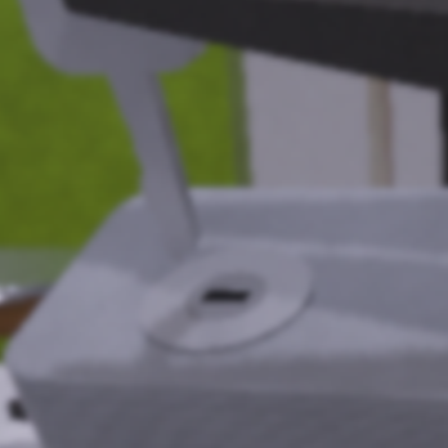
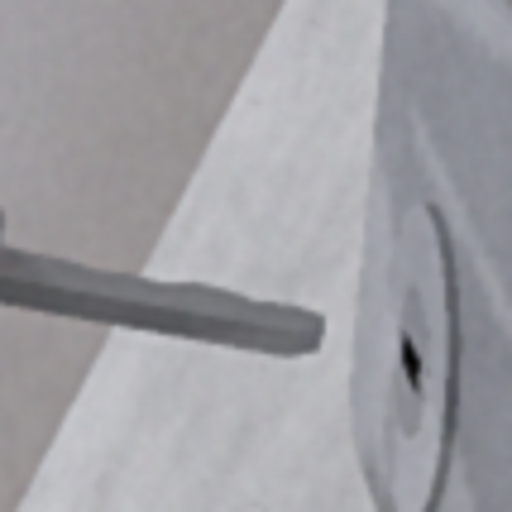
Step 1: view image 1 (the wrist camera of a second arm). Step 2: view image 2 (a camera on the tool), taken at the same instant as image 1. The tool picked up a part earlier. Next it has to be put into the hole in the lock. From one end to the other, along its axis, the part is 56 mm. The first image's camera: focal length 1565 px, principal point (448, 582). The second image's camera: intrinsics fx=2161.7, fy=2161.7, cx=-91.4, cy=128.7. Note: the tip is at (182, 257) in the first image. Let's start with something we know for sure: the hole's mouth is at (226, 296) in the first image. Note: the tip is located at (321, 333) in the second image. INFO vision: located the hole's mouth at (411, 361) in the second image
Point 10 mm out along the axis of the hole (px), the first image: (208, 239)
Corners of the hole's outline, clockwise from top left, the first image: (207, 289), (252, 290), (245, 302), (199, 301)
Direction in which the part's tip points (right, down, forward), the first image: [0.16, 0.80, 0.57]
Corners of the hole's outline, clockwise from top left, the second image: (405, 327), (421, 361), (417, 396), (401, 362)
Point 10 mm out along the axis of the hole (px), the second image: (292, 355)
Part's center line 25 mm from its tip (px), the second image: (39, 280)
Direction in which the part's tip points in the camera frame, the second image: [0.98, 0.18, -0.03]
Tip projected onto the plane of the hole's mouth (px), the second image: (400, 337)
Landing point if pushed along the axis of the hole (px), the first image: (195, 295)
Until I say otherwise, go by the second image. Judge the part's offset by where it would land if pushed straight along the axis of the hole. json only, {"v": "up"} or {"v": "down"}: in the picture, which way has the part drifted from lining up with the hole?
{"v": "up"}
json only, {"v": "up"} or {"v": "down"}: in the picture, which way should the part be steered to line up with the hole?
{"v": "down"}
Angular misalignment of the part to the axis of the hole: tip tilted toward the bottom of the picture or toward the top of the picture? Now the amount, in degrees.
Down, 7.9°
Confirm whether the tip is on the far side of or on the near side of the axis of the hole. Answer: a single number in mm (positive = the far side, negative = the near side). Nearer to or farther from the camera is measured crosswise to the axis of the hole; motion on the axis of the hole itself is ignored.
4.9
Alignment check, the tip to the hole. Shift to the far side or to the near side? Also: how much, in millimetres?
Near side, 4.9 mm
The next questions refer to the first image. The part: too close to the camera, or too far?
Too far
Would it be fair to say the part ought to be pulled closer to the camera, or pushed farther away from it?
pulled
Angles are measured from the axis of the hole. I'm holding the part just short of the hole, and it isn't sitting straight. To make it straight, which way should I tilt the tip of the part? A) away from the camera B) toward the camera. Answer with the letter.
A
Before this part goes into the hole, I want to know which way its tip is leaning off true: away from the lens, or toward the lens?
Toward the lens
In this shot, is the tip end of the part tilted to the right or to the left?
It's tilted to the left.
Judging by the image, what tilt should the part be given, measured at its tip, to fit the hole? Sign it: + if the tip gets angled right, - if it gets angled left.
2.2°
